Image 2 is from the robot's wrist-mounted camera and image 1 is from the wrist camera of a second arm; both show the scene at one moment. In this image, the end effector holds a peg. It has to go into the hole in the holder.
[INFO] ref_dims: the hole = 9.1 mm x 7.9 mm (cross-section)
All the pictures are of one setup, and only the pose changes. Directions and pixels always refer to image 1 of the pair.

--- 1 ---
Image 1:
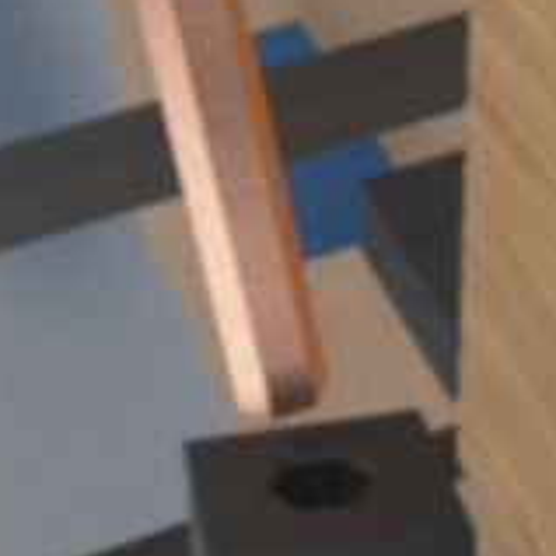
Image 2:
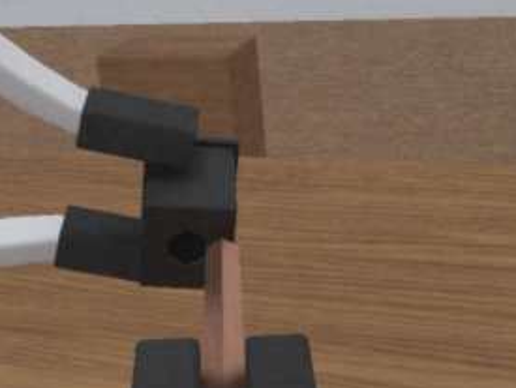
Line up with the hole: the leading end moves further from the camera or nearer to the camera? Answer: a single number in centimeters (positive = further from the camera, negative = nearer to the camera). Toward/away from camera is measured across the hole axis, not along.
-0.74

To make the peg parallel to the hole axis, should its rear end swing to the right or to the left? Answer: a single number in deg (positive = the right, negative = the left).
+8
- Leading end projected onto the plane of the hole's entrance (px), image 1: [288, 438]

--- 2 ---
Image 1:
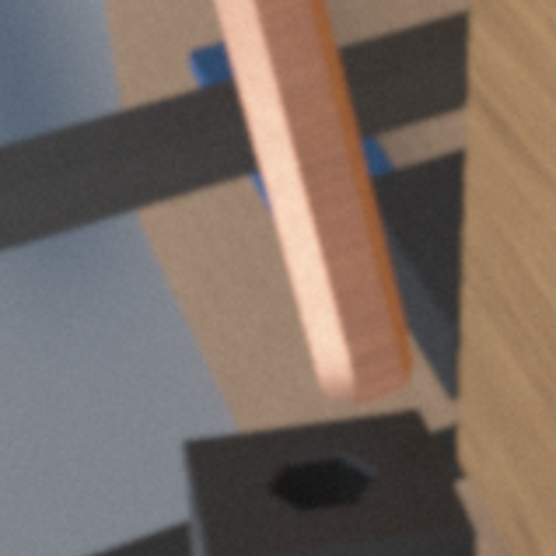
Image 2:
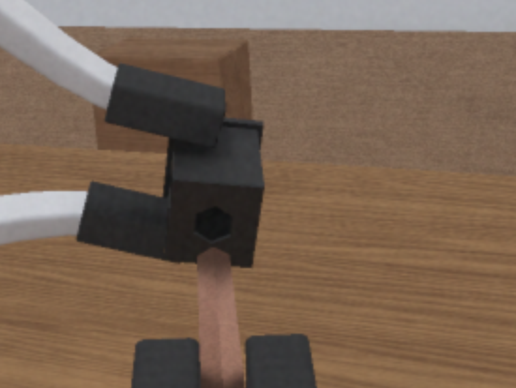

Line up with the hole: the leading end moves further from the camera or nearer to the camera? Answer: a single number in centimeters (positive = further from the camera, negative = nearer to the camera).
-0.12

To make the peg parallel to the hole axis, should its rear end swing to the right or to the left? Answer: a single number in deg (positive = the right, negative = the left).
+10
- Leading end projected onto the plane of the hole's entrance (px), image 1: [374, 469]

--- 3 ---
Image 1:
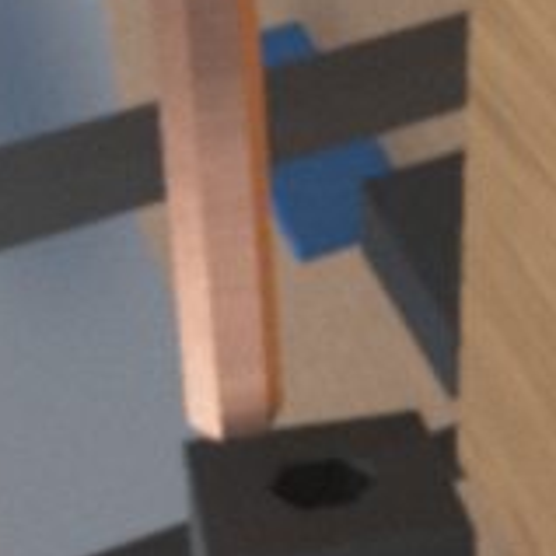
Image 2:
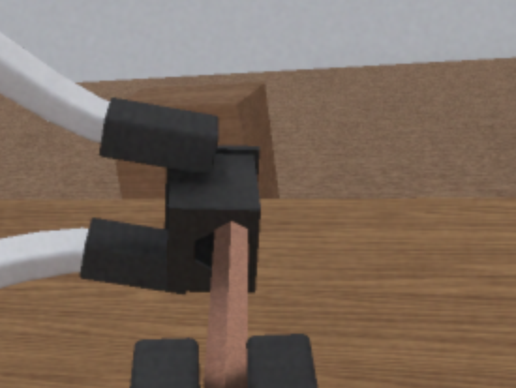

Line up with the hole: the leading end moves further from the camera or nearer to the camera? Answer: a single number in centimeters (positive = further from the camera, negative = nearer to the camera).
-0.30

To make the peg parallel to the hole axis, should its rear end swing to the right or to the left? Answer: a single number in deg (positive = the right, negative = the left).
0
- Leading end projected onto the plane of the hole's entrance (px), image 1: [241, 468]
